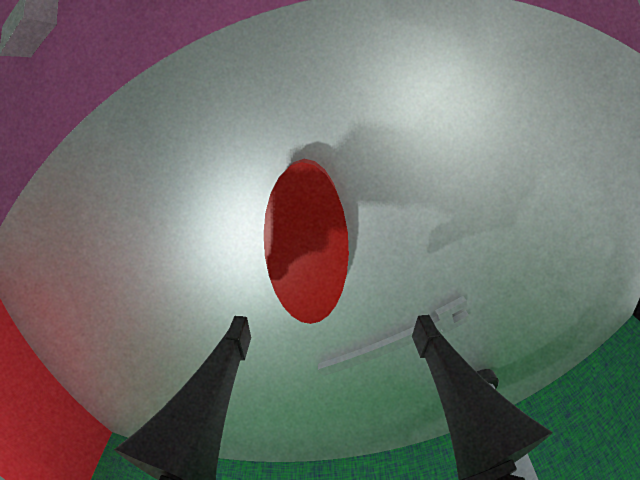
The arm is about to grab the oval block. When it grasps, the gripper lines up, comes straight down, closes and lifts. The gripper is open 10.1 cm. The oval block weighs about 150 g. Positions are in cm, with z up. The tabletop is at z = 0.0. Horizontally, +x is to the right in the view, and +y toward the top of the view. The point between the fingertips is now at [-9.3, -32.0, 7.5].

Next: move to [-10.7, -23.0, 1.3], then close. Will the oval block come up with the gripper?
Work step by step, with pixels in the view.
Open fingertips: [237, 161] and [383, 161]
Their height above the table: 1.3 cm
Way in: clear.
The fingers overlap it by 1.6 cm from their tips.
They meet a corner or a slope.
That's too steep for friction to hold.
Answer: No.
